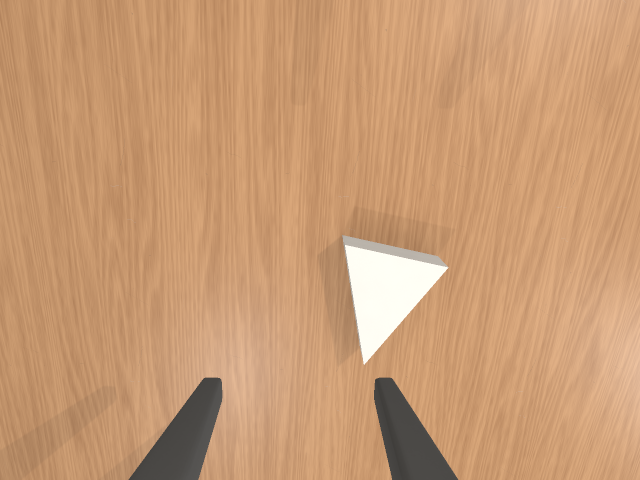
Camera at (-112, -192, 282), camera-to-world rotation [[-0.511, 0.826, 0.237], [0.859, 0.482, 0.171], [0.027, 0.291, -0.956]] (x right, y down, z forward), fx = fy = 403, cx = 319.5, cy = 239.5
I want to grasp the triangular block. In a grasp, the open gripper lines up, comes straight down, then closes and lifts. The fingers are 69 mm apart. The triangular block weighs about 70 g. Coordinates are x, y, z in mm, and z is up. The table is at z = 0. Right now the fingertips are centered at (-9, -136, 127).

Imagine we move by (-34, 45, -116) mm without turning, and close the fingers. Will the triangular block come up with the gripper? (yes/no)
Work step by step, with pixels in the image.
Open fingertips: (332, 276) and (427, 277)
Their height above the table: 11 mm
Way in: a finger hits the triangular block at (439, 277).
Answer: no
